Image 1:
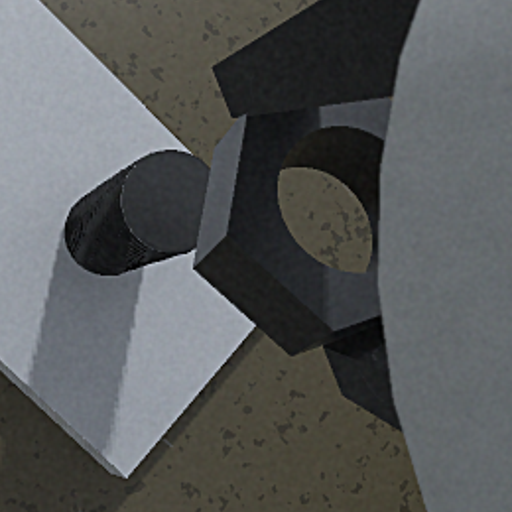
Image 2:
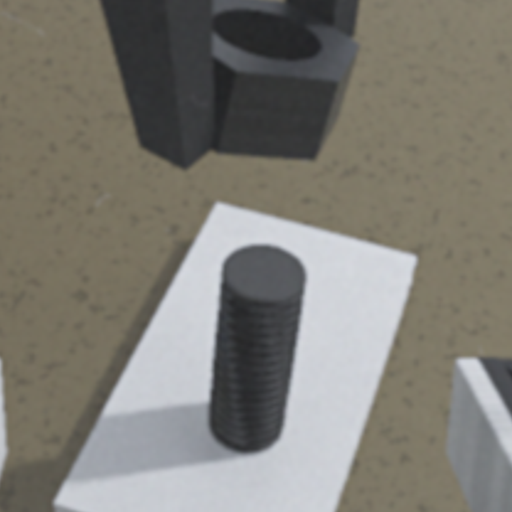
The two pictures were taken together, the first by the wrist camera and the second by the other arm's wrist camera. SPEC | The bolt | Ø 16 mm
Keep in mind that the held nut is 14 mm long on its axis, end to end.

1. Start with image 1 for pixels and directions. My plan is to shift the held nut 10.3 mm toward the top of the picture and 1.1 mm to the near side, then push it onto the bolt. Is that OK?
No. Swing the held nut's rear end 10° toward the bottom of the picture, pivoting on its leading end. Then make that move, and guide it straight on.
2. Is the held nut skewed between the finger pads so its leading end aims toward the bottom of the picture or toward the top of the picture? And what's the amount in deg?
Down, 18°
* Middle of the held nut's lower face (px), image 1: (307, 233)
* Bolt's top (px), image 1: (173, 200)
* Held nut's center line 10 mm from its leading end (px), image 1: (338, 207)
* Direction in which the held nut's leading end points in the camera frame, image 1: [-0.37, 0.37, 0.85]
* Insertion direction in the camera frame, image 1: [-0.41, 0.20, 0.89]
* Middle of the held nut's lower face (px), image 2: (246, 113)
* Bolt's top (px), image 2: (264, 270)
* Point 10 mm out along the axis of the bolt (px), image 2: (269, 227)
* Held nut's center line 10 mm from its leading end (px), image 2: (260, 55)
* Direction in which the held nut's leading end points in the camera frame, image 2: [-0.19, 0.72, 0.67]
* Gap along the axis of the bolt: 39.1 mm
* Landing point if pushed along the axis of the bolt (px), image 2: (228, 300)
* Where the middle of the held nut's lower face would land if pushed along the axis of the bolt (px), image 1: (205, 263)
